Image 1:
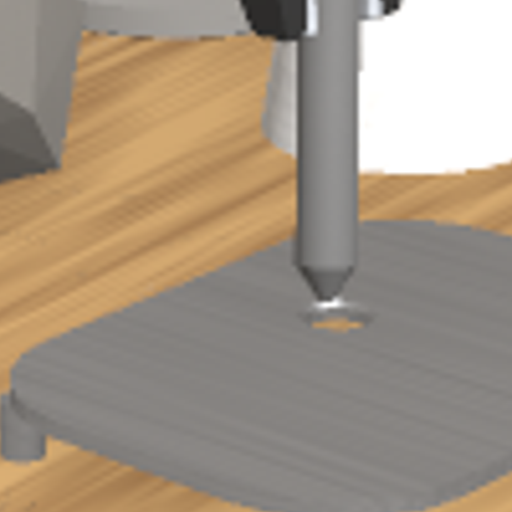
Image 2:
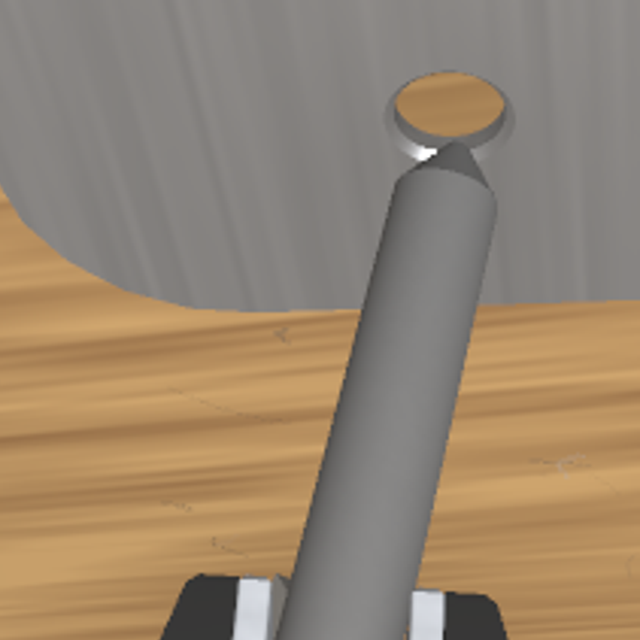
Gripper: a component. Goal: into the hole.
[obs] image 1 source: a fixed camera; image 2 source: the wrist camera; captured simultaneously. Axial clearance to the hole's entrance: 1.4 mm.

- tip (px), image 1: [326, 301]
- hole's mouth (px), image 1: [337, 314]
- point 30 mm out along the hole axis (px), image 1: [339, 47]
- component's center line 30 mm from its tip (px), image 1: [328, 20]
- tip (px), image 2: [458, 147]
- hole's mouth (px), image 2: [449, 119]
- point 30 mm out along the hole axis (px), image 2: [441, 541]
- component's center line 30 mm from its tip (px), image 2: [347, 608]
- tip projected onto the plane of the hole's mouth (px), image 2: [458, 132]
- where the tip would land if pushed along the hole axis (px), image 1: [326, 313]
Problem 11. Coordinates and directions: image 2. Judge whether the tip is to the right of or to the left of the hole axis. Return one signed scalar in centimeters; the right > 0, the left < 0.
0.1
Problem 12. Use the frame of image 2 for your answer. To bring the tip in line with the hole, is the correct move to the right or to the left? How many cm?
left, 0.1 cm
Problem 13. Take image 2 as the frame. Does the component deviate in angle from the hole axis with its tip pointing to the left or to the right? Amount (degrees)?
right, 11°
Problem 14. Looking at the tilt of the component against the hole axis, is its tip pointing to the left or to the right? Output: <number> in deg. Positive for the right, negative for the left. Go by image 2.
11
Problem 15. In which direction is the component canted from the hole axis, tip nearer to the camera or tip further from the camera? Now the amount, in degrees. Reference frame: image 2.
nearer, 10°
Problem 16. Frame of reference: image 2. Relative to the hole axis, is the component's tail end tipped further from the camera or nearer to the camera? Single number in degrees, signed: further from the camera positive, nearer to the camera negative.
10
